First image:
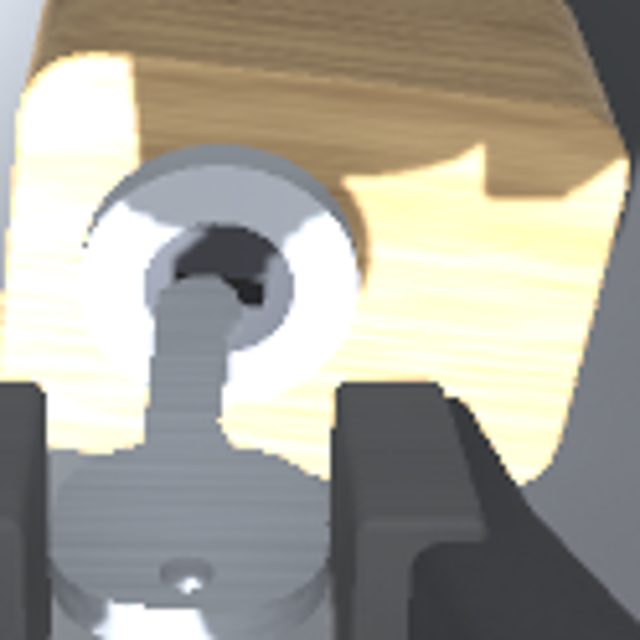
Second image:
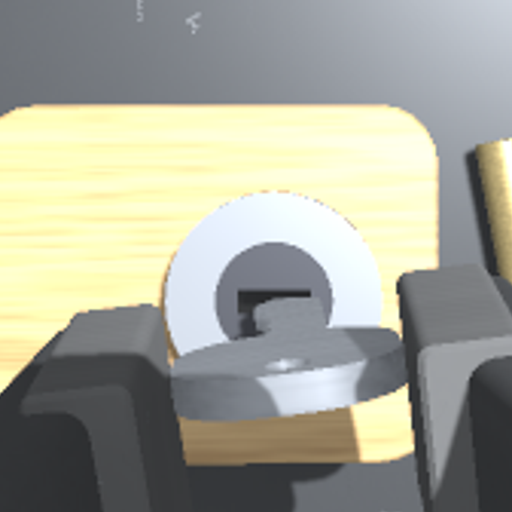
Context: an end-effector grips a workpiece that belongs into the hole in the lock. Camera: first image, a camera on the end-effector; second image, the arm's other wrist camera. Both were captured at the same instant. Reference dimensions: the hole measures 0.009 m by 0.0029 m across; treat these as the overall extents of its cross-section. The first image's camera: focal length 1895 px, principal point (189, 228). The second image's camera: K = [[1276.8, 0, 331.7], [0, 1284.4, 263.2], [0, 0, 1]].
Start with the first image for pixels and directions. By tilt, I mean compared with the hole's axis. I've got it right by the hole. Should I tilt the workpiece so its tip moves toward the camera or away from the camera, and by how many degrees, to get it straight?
Tip toward the camera, 2°
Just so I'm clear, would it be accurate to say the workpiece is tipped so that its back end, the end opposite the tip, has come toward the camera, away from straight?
Yes
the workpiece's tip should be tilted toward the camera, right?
yes
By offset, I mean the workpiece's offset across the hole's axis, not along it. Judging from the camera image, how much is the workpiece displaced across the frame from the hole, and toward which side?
1.3 mm toward the left
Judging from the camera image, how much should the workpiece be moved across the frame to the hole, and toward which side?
1.3 mm toward the right
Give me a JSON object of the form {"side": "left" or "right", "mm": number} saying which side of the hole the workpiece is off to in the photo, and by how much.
{"side": "left", "mm": 1.3}
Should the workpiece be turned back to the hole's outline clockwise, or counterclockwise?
clockwise
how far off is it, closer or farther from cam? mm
closer, 0.9 mm
